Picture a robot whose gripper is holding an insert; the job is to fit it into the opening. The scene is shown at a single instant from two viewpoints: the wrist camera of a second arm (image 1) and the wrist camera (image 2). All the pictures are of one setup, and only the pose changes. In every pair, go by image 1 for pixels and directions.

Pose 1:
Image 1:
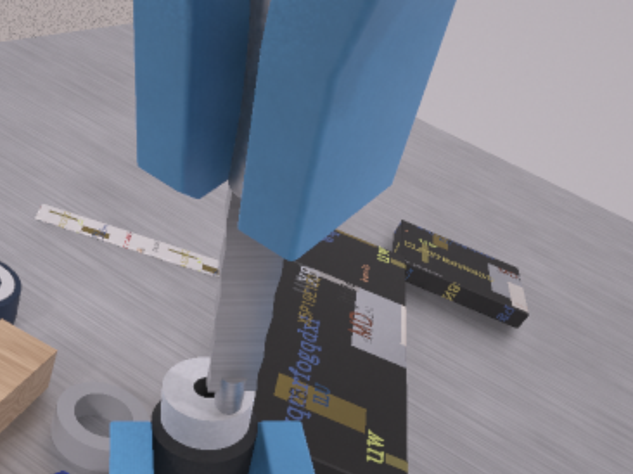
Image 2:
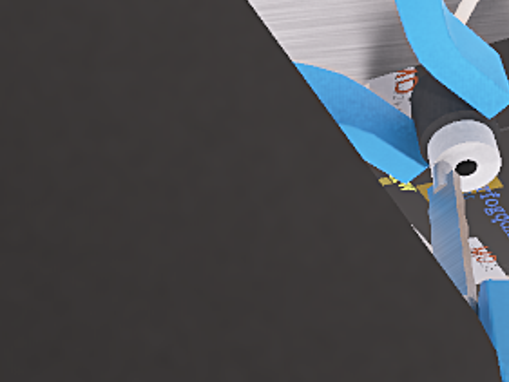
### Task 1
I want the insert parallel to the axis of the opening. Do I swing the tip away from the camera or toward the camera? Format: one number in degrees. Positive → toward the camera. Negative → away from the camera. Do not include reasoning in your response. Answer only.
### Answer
+11

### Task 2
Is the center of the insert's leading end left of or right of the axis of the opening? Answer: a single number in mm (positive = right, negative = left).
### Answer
+3.2

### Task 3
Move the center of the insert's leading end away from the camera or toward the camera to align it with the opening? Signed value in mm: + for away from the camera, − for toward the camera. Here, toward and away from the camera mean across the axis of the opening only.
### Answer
+4.7

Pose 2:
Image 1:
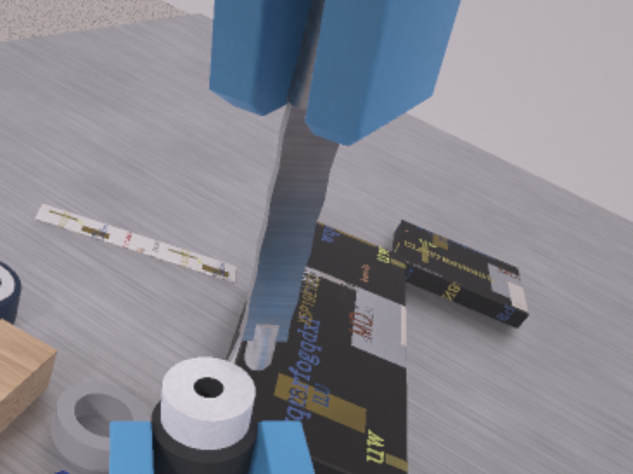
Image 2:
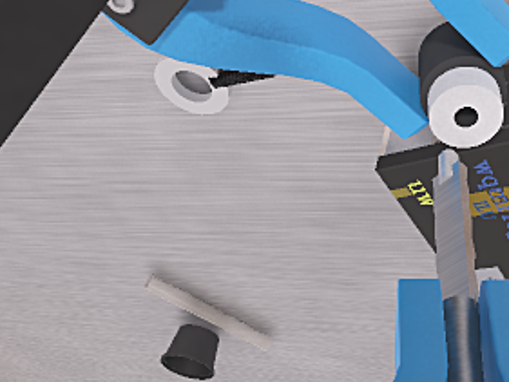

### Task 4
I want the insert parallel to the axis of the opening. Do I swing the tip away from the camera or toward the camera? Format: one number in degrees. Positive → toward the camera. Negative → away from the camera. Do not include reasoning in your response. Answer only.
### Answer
-2

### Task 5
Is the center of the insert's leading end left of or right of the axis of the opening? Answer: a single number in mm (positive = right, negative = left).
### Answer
+6.7

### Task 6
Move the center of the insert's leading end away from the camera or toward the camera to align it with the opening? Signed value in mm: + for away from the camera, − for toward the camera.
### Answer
-4.8
